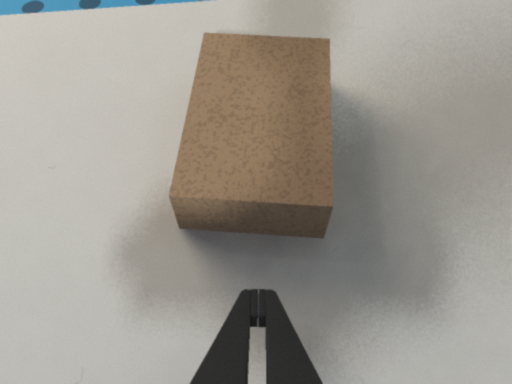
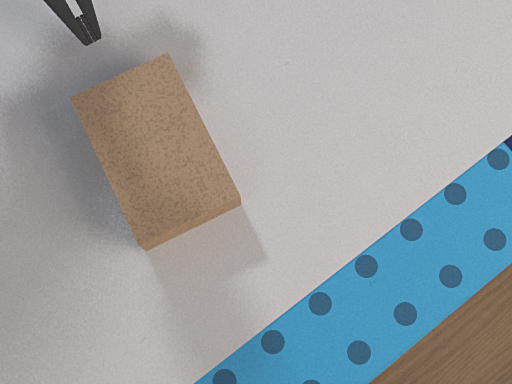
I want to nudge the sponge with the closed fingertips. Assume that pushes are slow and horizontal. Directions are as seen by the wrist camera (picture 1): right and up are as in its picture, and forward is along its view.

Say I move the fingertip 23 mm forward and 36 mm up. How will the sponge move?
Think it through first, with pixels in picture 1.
The push goes from [258, 294] to [258, 189].
In picture 1, it goes mostly up.
The center of mass is at [259, 127].
The push's line passes through the center of mass.
Pushing up, through the center of mass, slides it with almost no turn.
Answer: It slides along with almost no turn.

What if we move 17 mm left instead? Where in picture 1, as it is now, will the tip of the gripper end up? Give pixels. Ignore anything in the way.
[209, 294]

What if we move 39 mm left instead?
[146, 294]
